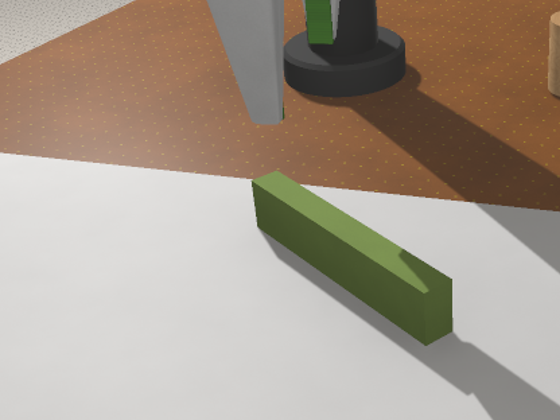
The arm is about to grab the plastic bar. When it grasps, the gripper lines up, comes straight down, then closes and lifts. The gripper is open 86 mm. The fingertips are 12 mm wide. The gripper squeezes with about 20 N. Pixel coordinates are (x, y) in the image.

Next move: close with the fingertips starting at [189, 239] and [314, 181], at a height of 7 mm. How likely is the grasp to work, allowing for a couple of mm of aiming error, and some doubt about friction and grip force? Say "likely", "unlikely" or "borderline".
unlikely
